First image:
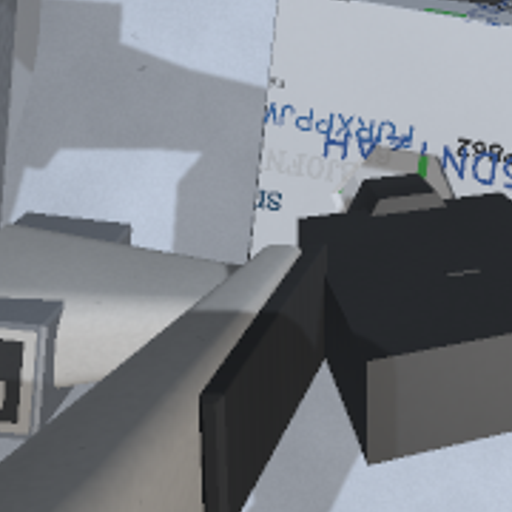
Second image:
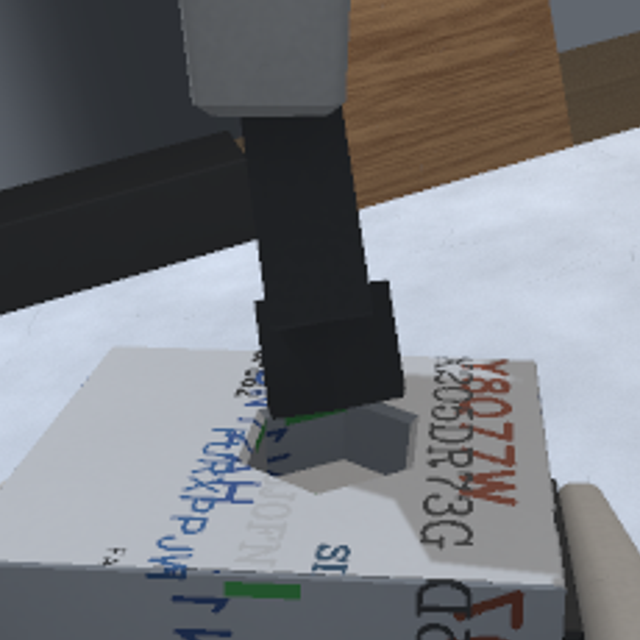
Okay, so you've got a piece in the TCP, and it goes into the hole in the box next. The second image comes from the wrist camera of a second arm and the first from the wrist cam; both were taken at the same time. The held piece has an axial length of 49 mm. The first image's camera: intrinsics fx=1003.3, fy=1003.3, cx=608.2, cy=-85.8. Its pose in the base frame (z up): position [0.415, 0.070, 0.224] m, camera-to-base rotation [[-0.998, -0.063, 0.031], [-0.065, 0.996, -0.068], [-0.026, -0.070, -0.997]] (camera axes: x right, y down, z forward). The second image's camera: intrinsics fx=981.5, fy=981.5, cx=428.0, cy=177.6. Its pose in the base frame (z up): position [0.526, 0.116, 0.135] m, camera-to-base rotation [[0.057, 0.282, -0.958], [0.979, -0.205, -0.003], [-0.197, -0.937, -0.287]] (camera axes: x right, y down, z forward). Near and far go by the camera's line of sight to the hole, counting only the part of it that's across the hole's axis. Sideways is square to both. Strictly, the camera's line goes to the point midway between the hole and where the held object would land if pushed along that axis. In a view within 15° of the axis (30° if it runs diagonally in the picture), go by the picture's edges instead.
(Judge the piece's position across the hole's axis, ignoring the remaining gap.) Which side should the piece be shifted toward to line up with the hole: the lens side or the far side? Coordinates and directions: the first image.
the lens side

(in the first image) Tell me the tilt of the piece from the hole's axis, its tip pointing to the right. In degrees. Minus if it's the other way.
-19.4

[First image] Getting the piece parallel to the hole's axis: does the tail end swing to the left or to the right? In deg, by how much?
19.4° left

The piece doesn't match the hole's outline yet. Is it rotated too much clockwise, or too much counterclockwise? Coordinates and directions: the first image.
It's rotated too much counterclockwise.

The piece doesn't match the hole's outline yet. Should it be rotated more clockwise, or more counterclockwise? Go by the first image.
It should be rotated more clockwise.

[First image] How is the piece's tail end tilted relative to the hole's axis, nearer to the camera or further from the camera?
Nearer
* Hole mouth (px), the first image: (397, 205)
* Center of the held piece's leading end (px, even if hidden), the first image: (390, 221)
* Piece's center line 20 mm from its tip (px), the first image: (429, 271)
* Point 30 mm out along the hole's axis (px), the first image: (325, 329)
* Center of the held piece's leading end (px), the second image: (339, 406)
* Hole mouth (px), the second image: (331, 437)
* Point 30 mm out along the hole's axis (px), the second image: (327, 120)
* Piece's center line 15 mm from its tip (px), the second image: (316, 245)
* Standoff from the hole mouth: 3 mm
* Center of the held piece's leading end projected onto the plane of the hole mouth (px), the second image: (340, 437)
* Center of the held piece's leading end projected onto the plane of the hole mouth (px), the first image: (396, 210)
